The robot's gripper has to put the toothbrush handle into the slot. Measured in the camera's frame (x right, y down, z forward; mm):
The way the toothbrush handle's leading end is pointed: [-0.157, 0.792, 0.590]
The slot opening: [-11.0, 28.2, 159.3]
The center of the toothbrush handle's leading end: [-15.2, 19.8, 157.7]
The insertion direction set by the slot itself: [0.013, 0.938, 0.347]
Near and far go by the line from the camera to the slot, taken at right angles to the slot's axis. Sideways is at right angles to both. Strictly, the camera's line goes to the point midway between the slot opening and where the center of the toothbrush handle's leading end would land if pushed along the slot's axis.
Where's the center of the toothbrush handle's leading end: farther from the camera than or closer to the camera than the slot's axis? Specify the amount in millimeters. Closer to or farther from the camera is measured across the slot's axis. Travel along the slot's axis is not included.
farther, 1.9 mm
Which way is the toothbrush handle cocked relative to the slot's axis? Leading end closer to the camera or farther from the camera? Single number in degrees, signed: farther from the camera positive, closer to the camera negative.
17
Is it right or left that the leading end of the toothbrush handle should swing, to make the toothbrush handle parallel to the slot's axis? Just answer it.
right
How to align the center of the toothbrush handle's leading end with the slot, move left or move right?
right
